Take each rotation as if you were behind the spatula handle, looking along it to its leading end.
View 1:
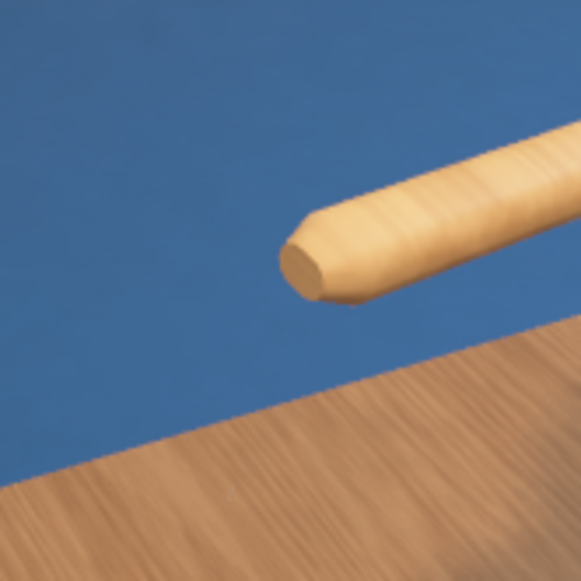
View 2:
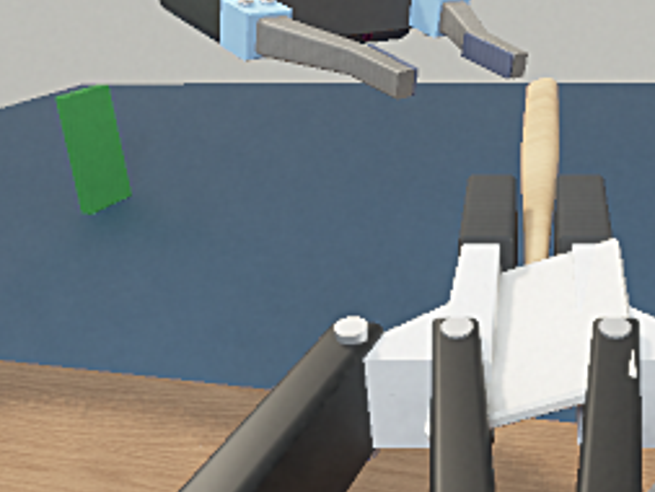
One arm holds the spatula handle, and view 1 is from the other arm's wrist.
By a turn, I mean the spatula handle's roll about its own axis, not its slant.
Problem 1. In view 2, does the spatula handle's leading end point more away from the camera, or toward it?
away

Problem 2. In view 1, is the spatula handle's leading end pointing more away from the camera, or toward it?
toward

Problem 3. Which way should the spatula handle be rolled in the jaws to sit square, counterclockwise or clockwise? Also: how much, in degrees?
19.4° clockwise
